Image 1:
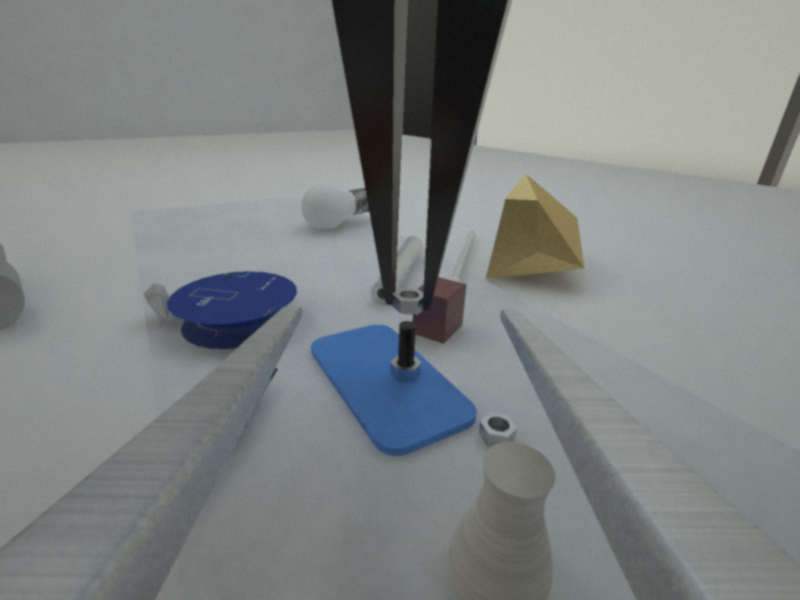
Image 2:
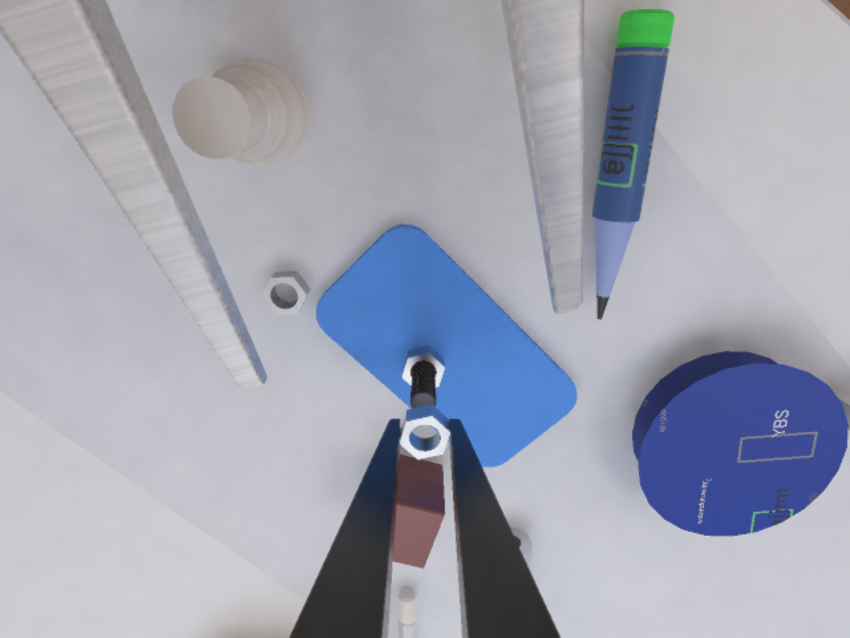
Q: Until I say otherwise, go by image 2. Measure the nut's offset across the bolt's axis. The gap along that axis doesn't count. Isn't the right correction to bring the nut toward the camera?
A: Yes
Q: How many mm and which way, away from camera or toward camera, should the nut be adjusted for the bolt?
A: 3.1 mm toward the camera.
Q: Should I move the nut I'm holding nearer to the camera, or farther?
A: I should move it nearer.
